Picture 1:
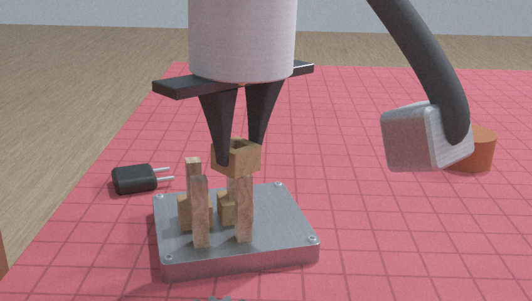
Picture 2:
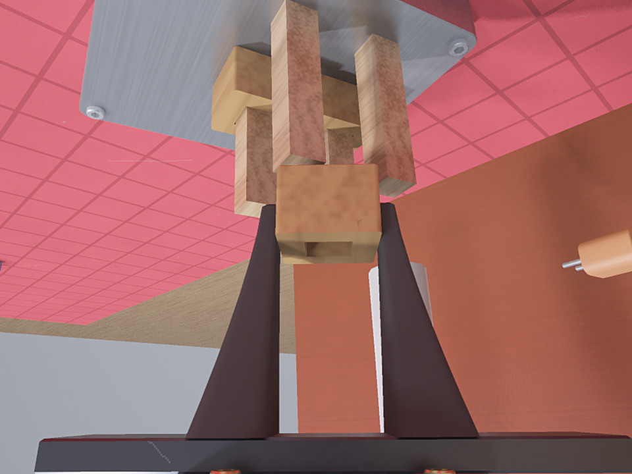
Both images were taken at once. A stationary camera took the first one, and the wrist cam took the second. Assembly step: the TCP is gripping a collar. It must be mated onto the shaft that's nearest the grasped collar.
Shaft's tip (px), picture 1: (243, 174)
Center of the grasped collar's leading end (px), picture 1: (235, 169)
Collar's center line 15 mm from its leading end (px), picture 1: (236, 146)
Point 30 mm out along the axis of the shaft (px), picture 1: (243, 129)
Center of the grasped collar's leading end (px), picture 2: (327, 186)
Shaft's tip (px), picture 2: (299, 167)
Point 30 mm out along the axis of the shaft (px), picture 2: (303, 285)
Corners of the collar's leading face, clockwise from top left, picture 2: (276, 164), (378, 162), (370, 204), (285, 205)
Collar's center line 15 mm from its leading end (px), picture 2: (328, 244)
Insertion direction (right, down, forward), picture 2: [-0.04, -0.94, 0.35]
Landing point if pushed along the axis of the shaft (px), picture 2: (326, 165)
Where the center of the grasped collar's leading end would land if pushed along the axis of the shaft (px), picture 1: (235, 177)

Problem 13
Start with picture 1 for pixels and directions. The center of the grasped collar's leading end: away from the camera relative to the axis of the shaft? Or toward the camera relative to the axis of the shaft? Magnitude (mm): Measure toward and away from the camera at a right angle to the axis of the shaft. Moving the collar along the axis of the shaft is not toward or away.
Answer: Toward, 4.6 mm

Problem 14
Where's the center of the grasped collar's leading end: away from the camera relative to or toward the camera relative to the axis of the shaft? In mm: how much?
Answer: Toward, 4.6 mm

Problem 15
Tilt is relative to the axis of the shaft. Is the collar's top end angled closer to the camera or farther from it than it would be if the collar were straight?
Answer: It's angled farther from the camera.

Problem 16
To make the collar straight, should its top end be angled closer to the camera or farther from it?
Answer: It should be angled closer to the camera.

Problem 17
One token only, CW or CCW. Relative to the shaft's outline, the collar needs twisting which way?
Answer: CW

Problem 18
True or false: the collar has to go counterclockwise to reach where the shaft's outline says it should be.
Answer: False.
